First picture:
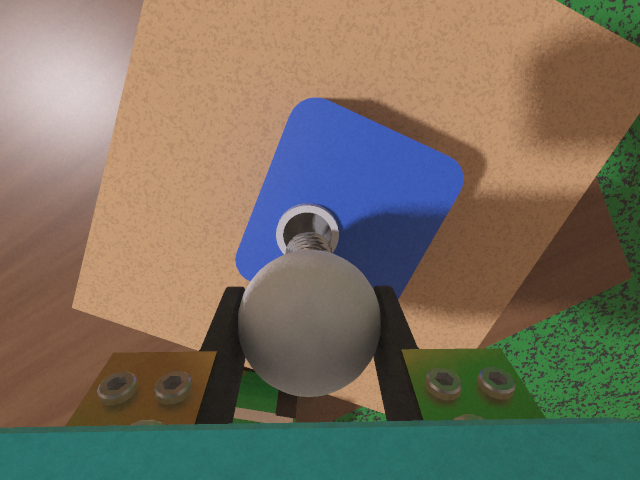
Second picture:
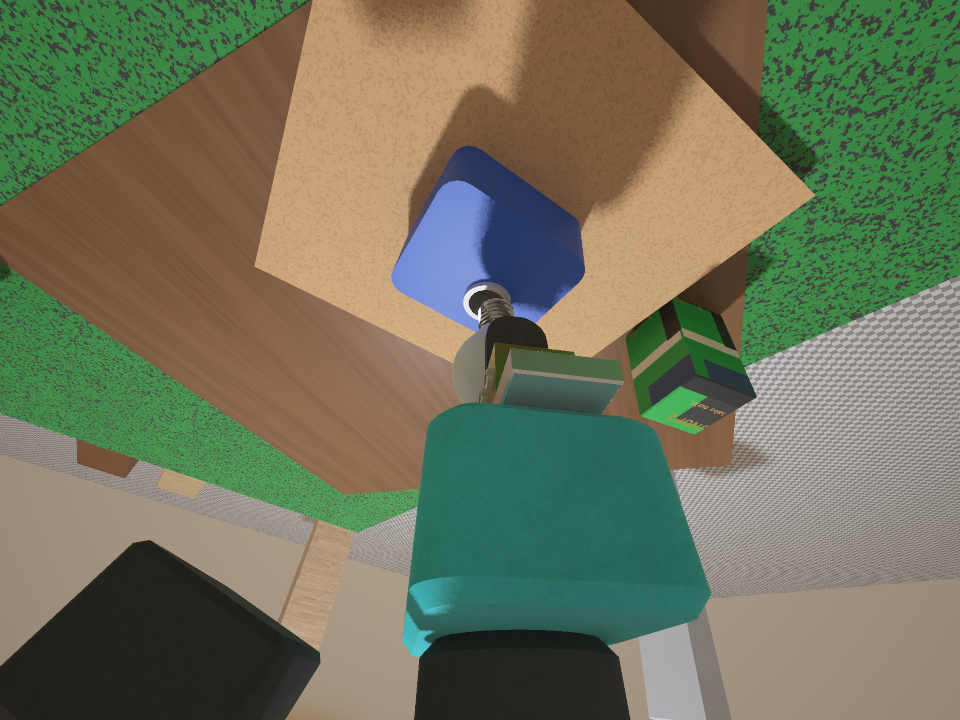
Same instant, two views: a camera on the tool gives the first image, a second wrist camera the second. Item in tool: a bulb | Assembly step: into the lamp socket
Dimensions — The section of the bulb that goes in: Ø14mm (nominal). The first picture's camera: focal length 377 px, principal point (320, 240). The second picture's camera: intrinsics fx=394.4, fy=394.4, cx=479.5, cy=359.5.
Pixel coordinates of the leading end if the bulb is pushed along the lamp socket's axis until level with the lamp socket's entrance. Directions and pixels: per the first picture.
(309, 248)
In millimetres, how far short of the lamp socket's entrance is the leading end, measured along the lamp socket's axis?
3.0 mm
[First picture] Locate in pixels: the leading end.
(308, 251)
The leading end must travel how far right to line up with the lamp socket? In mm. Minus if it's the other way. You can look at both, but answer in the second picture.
-4.0
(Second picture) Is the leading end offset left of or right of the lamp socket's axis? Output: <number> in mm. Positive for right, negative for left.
+4.0
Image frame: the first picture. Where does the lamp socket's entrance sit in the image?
(307, 235)
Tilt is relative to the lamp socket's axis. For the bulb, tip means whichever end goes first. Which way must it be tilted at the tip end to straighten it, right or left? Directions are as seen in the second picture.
right
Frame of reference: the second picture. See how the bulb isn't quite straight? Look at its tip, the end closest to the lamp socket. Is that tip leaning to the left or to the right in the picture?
Left
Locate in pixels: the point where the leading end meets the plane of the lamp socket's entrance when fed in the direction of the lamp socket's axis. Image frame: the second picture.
(496, 305)
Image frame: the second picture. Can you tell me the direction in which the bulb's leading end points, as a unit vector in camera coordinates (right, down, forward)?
[0.01, -0.74, 0.67]
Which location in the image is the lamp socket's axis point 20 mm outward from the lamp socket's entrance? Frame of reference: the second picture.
(481, 340)
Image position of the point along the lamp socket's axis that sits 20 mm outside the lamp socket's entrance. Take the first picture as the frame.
(305, 263)
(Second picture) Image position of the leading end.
(496, 310)
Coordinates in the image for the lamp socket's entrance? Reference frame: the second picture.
(486, 304)
